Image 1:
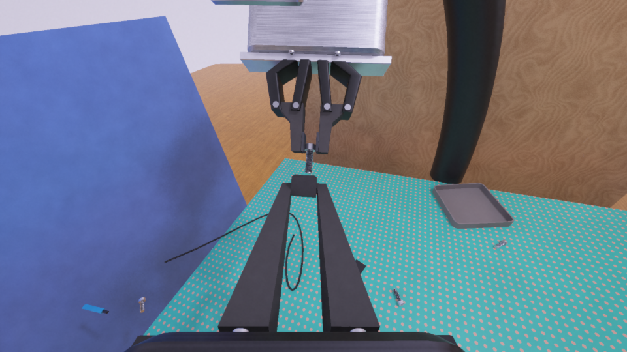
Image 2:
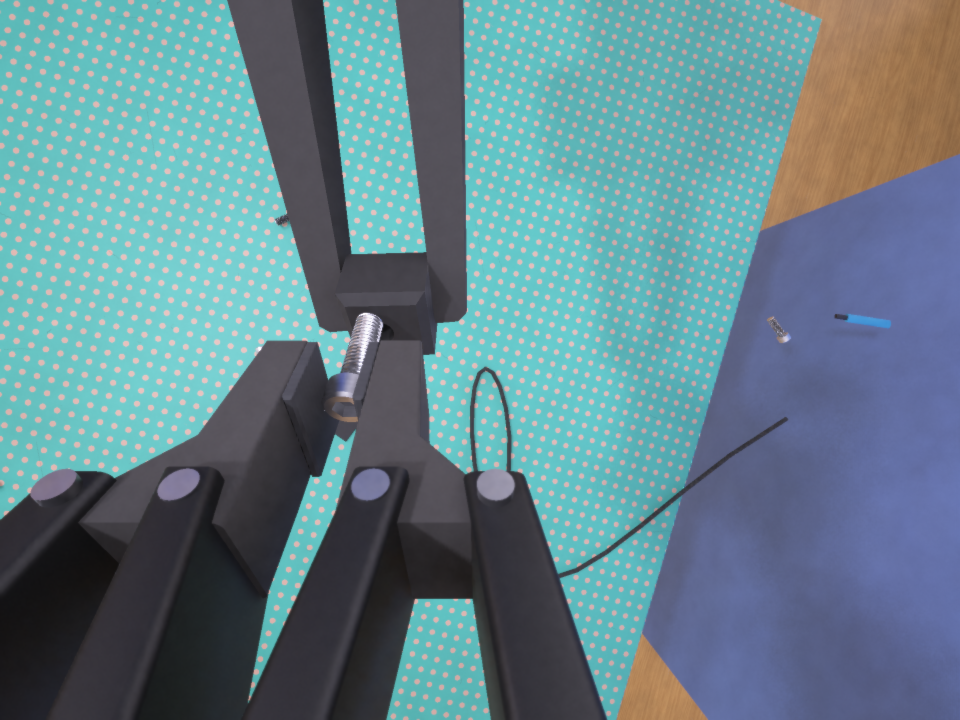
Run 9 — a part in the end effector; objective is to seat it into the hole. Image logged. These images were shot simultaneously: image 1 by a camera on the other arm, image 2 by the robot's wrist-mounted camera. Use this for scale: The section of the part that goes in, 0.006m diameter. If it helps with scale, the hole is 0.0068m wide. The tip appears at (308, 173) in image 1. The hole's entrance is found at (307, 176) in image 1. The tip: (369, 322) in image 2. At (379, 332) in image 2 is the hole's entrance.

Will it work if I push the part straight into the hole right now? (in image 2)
No. Shift the part 2.5 mm to the right and 5.0 mm away from the viewer. Then guide it straight in.
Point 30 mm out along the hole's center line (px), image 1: (309, 141)
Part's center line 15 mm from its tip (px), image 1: (309, 154)
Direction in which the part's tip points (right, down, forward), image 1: [-0.09, 0.99, -0.13]
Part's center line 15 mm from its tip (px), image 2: (355, 374)
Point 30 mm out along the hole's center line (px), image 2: (356, 447)
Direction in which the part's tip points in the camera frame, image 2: [0.03, -0.75, 0.67]
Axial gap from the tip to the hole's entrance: 2.1 mm
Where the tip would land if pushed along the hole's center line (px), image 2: (371, 315)
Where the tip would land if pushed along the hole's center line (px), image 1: (308, 175)
